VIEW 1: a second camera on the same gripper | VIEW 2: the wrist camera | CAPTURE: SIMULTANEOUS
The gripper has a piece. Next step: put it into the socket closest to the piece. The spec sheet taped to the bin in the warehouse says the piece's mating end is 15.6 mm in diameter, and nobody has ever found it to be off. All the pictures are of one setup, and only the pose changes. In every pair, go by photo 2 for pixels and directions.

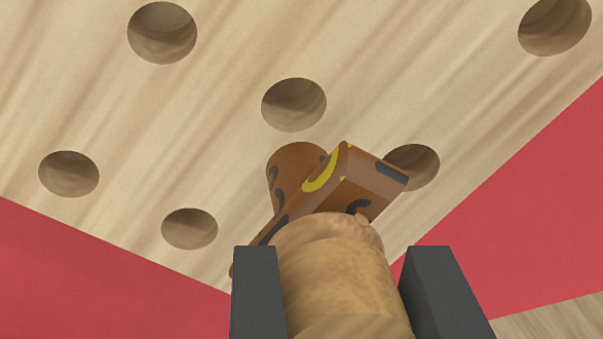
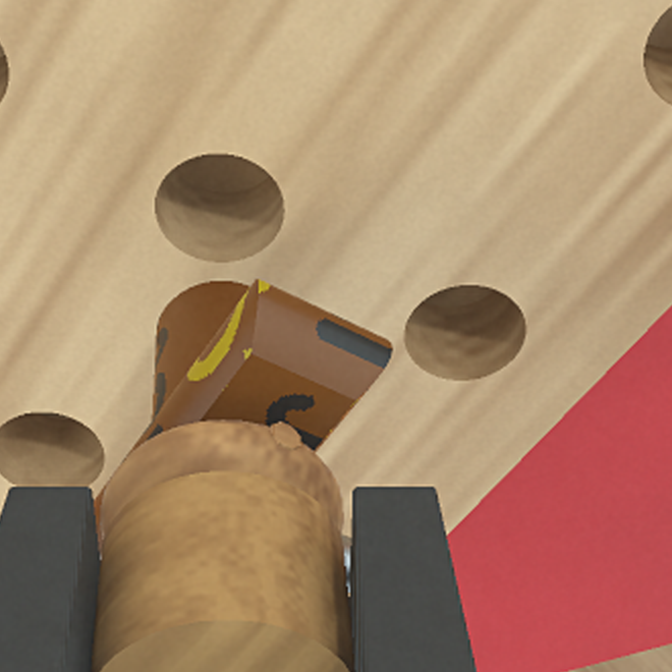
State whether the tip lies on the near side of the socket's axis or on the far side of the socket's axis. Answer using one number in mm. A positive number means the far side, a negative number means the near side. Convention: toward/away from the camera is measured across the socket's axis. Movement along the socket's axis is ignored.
10
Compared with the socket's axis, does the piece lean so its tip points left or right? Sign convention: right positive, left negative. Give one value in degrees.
-2
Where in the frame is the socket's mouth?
(219, 209)
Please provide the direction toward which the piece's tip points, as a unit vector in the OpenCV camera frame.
[-0.04, -0.60, 0.80]
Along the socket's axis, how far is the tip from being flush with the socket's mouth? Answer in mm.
12 mm

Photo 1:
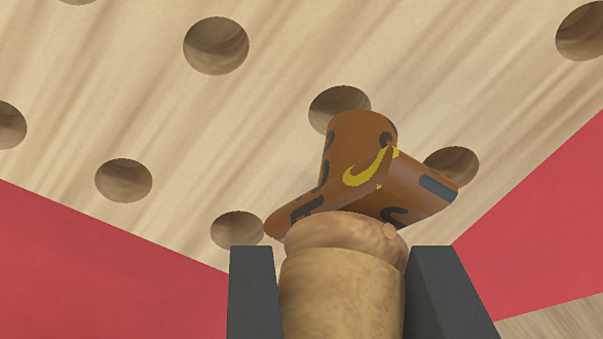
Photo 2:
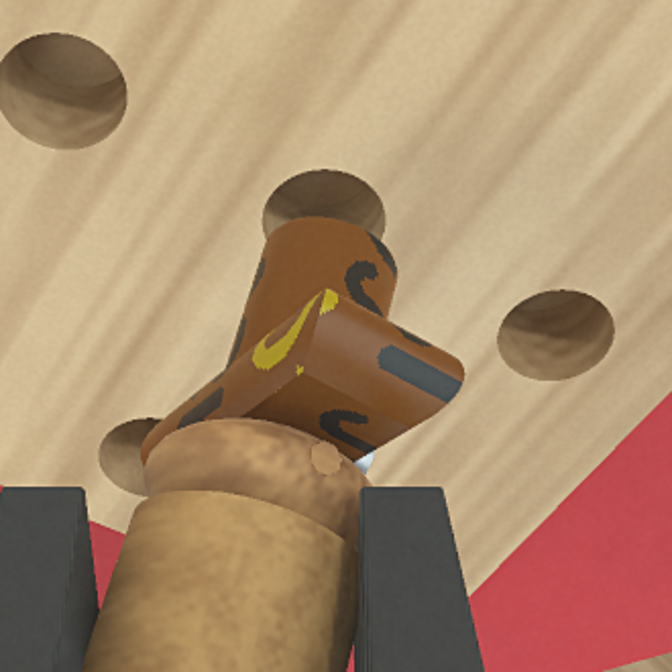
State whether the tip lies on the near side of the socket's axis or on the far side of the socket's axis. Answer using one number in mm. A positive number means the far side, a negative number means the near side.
-9
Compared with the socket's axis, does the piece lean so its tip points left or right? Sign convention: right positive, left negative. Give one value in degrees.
15
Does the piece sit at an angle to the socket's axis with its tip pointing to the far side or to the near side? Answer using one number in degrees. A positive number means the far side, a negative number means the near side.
-18
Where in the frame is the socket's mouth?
(323, 222)
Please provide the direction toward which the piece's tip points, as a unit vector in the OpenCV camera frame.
[0.24, -0.80, 0.55]
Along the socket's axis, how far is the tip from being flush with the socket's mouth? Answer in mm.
21 mm

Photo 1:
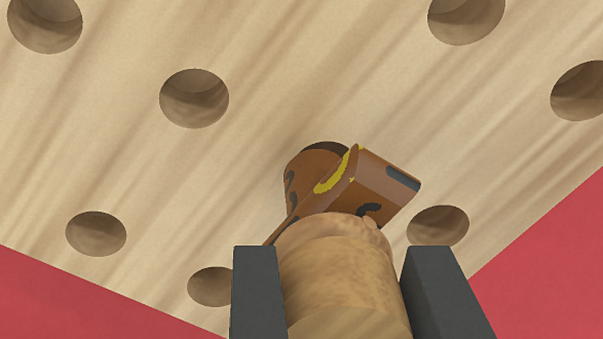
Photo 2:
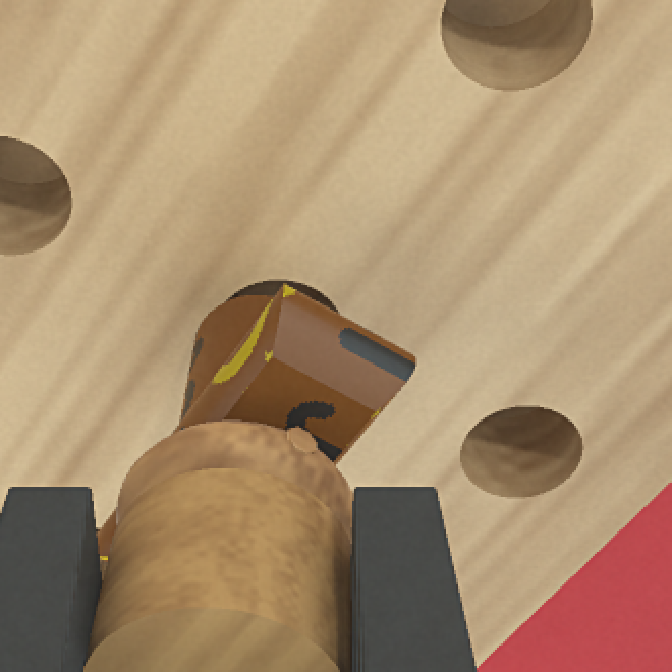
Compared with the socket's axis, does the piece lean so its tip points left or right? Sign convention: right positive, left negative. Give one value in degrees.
3
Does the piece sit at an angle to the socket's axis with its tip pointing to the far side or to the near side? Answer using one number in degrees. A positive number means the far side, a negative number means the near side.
2
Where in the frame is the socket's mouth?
(278, 333)
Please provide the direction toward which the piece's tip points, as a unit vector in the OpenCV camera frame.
[0.05, -0.55, 0.83]
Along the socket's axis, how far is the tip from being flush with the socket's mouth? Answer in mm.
3 mm

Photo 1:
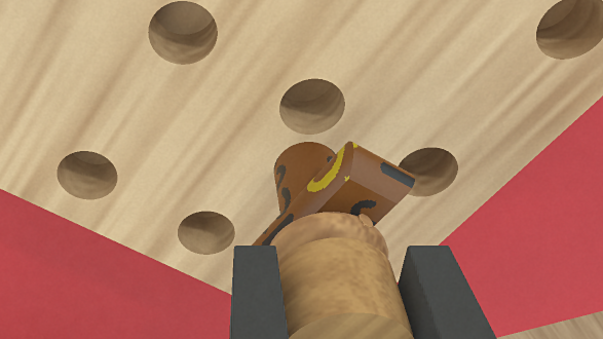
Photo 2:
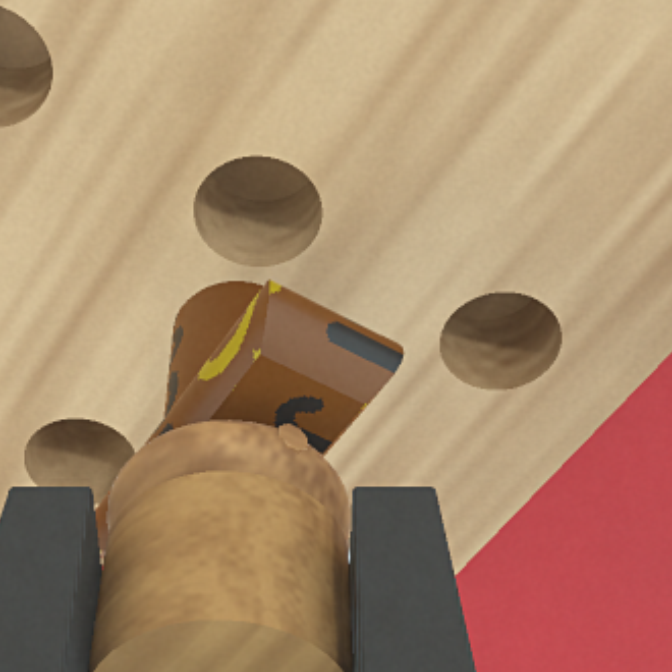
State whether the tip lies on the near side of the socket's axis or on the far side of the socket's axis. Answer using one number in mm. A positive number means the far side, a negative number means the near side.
9
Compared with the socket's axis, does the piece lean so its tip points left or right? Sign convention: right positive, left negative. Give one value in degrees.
-1
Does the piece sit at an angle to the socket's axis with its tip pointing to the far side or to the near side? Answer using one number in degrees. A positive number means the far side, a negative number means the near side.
-2
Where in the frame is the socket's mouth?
(257, 212)
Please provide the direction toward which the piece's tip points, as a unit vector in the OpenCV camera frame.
[0.00, -0.60, 0.80]
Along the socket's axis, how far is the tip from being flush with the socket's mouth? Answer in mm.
12 mm
